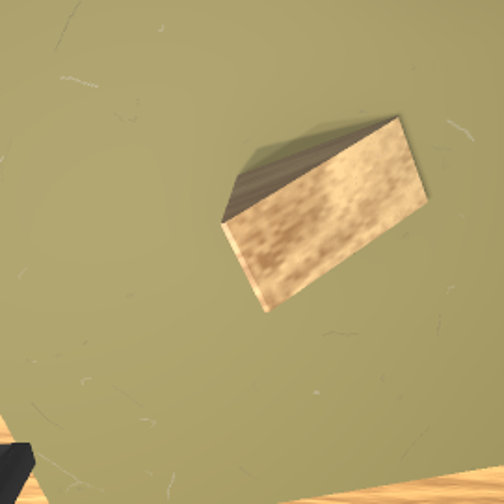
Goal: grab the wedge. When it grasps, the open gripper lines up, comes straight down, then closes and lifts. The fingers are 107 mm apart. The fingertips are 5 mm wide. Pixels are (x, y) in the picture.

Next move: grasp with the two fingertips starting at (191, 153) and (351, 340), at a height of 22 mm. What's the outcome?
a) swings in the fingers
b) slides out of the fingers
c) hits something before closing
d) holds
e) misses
d
